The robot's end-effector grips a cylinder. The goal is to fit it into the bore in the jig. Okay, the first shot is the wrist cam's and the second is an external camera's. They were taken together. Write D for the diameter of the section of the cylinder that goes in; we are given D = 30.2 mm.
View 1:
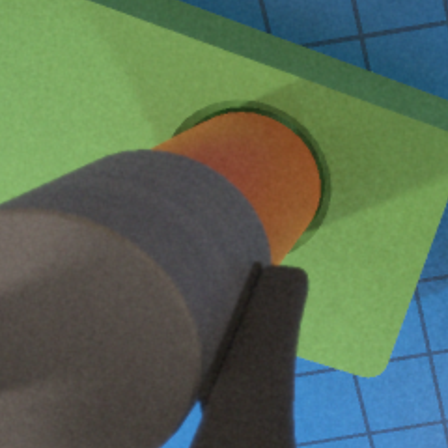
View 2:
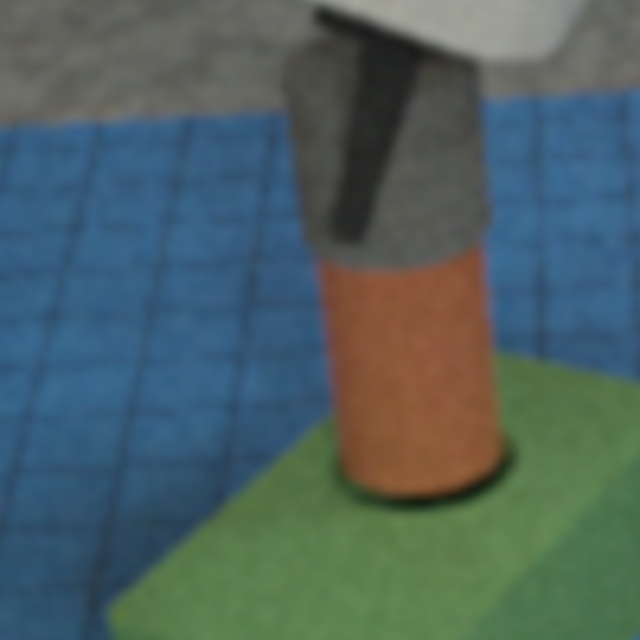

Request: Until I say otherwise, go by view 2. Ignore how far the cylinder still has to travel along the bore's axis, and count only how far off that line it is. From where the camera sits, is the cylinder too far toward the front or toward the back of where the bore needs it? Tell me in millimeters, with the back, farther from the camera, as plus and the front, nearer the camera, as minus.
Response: +0.7 mm
